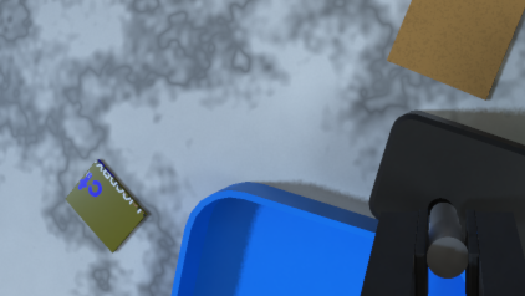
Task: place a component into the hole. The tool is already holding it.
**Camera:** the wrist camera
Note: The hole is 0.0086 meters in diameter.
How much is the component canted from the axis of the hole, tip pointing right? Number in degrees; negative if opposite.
-1
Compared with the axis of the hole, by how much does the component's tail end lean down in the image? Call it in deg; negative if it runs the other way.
-4
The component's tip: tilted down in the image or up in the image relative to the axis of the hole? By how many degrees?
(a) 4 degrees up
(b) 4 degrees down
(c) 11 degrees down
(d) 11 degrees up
b
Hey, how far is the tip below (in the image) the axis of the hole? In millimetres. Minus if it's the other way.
0
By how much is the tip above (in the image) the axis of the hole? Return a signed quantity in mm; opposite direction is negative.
0
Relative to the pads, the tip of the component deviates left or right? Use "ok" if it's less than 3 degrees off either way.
ok
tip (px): [443, 215]
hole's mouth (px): [440, 211]
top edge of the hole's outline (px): [440, 198]
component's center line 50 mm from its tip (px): [445, 238]
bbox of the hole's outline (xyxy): [427, 198, 453, 224]
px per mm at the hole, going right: 3.1
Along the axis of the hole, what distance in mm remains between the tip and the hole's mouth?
Unclear when looking along the axis: probably 0 to 19 mm. A look from the side would help.
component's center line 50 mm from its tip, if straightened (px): [442, 254]
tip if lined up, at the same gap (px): [440, 216]
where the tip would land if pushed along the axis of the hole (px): [443, 210]
